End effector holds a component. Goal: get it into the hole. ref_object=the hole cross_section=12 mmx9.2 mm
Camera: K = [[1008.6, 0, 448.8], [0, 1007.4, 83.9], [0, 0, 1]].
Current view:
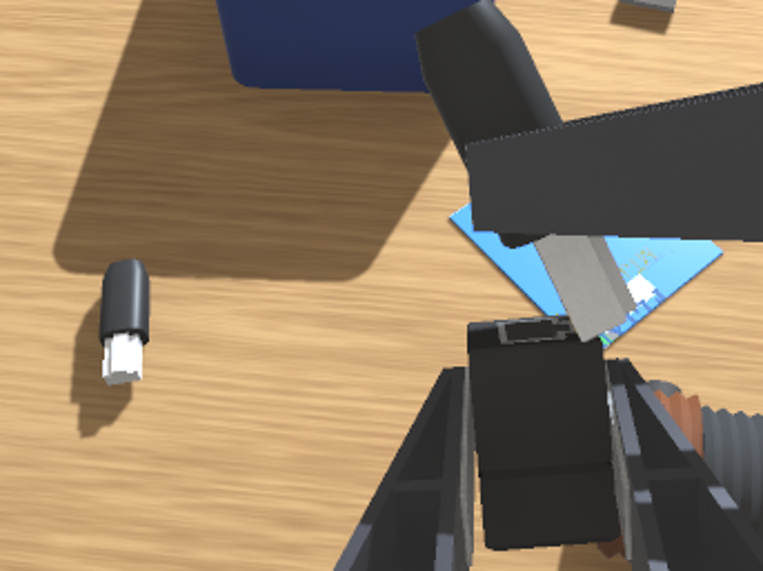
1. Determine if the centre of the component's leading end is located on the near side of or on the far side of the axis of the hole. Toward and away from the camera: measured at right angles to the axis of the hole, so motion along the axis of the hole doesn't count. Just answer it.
Near side

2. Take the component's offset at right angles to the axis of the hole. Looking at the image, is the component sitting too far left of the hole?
No

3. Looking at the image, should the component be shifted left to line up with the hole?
Yes

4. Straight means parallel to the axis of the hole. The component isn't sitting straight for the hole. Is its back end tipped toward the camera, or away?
Toward

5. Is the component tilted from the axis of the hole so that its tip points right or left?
Right

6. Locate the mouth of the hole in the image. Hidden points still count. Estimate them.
(530, 330)

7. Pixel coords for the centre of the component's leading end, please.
(598, 322)

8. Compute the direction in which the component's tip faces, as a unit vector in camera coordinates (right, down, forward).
[0.43, 0.90, 0.00]

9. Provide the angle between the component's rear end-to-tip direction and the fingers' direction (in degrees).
110.5°

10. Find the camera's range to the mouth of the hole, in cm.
14.7 cm

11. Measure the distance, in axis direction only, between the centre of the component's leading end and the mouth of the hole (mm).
1.4 mm

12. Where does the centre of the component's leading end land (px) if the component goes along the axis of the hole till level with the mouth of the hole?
(599, 332)

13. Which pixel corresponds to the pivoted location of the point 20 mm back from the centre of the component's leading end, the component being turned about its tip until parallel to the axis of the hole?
(585, 176)
